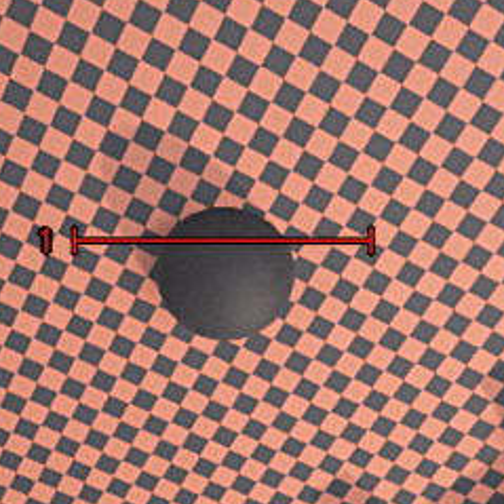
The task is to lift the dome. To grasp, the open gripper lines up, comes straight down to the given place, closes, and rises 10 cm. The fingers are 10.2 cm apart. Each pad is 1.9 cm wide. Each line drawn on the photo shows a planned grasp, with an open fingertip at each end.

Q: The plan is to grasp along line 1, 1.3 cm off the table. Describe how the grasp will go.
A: It slips out of the fingers as they lift.
